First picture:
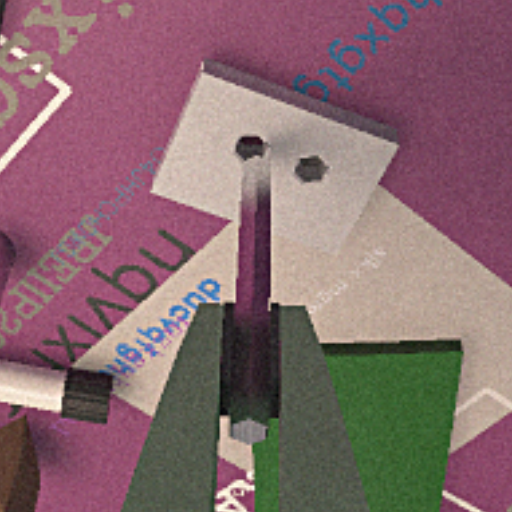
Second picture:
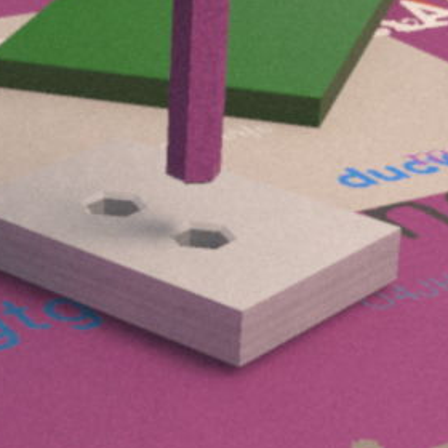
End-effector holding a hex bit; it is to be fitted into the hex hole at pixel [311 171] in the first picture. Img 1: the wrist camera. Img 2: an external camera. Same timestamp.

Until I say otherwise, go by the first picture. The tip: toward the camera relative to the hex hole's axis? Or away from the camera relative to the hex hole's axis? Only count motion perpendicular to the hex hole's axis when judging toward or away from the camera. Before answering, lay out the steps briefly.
The first picture: tip at (256, 168), hex hole at (311, 171)
The second picture: tip at (193, 176), hex hole at (113, 203)
Let g be the gap along the axis, d the offset away from the first picture's camera, and s the offset to the right in the first picture
s ≈ -12.3 mm
In the first picture it looks -1.3 mm out along the axis: 0.55 g + 0.84 d + 0.04 s = -1.3
In the second picture it looks 3.9 mm out along the axis: 0.92 g + 0.37 d + 0.11 s = 3.9
Solving: g = 8.3 mm, d = -6.4 mm
Answer: Toward

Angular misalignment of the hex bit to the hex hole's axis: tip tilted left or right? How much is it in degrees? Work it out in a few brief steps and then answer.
Tip at (256, 168)
50 mm back along its center line: (252, 317)
If it were straight, that would be at (252, 317)
The difference has a component of 0.0 px left
At about 5.55 px/mm, that's 0.0 / 5.55 = 0.0 mm
Its rear end leans asin(0.0 / 50) = 0° that way
Answer: 0°

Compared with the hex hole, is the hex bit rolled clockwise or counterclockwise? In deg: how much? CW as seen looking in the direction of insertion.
Counterclockwise, 22°

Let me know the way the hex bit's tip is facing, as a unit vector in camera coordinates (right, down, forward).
[0.01, -0.44, 0.90]

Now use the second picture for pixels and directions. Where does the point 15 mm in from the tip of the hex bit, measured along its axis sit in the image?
(198, 64)

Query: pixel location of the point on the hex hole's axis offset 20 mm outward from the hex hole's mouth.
(117, 62)

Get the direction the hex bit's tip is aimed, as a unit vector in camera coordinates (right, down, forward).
[-0.02, 0.93, 0.37]

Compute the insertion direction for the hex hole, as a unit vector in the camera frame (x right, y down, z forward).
[-0.02, 0.93, 0.37]

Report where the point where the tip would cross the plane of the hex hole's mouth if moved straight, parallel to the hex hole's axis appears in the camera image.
(190, 234)

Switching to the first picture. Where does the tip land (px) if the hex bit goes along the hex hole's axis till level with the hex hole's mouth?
(257, 148)
